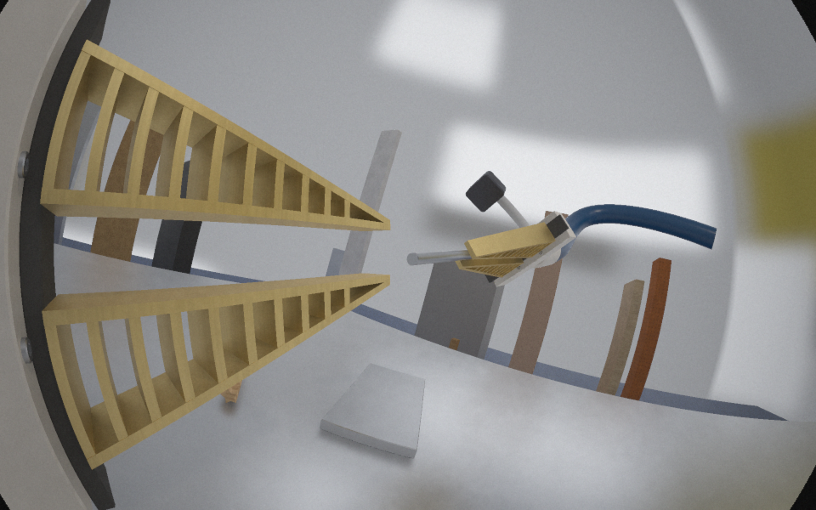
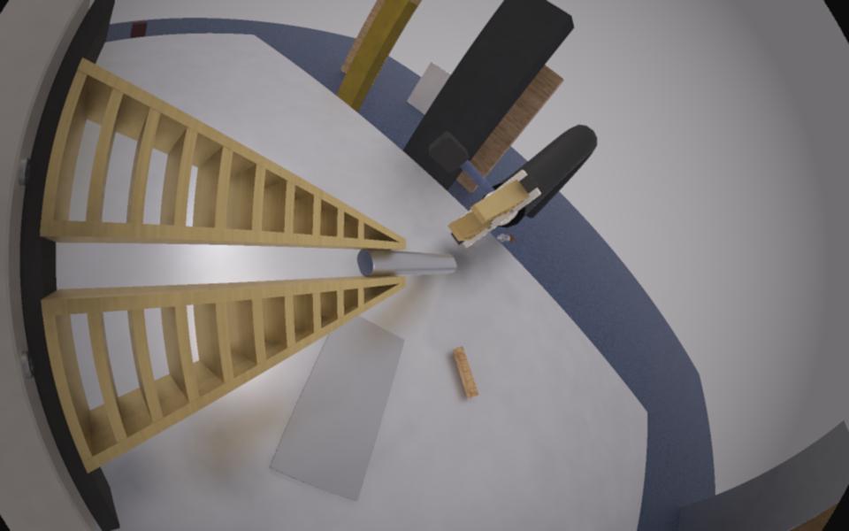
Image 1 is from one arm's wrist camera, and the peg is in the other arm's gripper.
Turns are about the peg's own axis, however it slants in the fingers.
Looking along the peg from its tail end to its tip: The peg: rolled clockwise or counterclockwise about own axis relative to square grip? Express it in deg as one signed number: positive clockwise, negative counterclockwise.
-25
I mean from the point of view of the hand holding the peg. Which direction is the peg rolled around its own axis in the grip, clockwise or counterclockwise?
Counterclockwise
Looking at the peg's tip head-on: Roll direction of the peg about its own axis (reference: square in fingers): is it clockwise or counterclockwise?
Clockwise
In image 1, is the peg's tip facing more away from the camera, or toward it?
Toward
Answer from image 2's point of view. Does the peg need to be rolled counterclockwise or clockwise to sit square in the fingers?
Clockwise
